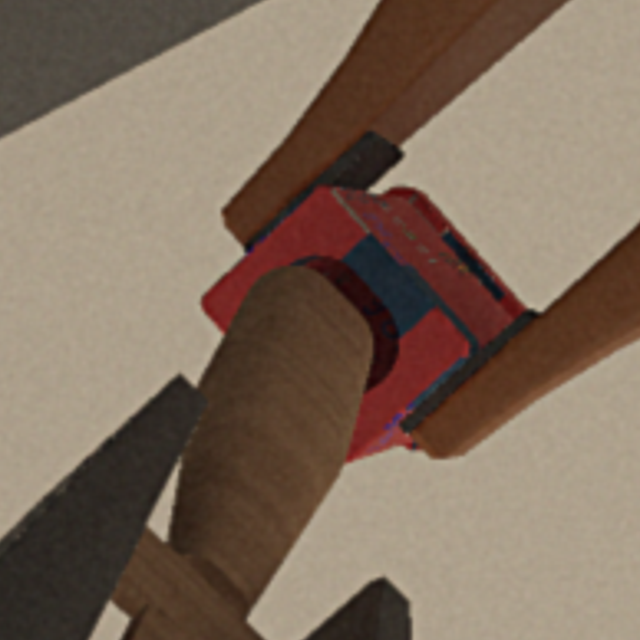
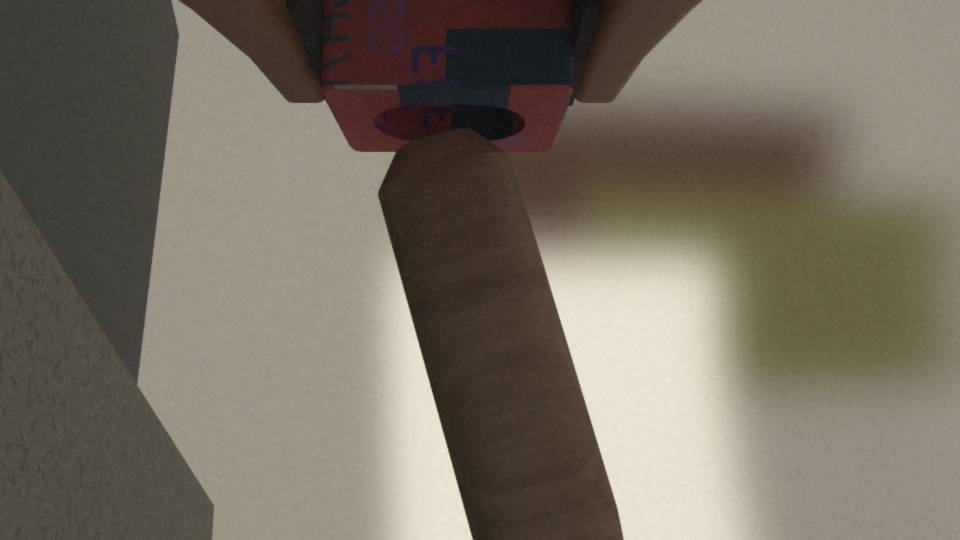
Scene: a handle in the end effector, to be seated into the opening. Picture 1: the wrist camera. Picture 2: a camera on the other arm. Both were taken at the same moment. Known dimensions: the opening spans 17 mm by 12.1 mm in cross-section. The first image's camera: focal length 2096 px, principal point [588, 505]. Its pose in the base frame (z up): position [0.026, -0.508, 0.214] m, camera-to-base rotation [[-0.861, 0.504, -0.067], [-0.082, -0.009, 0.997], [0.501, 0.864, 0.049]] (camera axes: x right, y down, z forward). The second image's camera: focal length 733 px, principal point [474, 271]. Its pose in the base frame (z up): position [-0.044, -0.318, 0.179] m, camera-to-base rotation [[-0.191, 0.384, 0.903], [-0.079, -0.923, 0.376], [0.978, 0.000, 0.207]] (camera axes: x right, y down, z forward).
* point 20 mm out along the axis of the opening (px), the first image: [280, 329]
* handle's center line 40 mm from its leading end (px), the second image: [537, 495]
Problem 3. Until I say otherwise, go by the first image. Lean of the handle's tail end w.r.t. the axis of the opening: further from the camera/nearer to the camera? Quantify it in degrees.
nearer, 10°
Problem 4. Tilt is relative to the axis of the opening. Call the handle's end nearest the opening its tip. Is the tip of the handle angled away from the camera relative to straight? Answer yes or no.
yes
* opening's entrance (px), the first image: [332, 325]
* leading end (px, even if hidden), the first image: [311, 320]
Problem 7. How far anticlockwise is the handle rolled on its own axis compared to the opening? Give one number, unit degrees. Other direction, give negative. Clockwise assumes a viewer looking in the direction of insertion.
-1
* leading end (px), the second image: [435, 143]
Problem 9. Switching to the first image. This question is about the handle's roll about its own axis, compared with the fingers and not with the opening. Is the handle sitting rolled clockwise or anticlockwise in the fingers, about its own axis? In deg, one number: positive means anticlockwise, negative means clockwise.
0
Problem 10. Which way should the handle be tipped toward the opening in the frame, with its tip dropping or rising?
dropping
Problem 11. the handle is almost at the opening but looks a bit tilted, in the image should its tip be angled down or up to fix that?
its tip should be angled down.
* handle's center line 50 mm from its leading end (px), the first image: [261, 450]
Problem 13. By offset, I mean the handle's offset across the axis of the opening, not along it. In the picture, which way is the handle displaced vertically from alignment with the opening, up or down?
Up
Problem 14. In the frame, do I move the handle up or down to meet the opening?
down
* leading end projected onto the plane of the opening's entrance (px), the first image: [316, 320]
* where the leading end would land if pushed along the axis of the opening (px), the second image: [435, 127]
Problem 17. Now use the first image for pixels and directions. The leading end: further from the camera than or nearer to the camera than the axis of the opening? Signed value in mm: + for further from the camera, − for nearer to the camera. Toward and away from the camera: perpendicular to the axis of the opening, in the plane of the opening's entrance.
1.8
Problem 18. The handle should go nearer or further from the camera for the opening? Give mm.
Nearer, 1.8 mm.
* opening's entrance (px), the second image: [449, 124]
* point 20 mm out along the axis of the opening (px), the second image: [448, 302]
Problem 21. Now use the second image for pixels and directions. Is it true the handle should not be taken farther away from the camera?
Yes
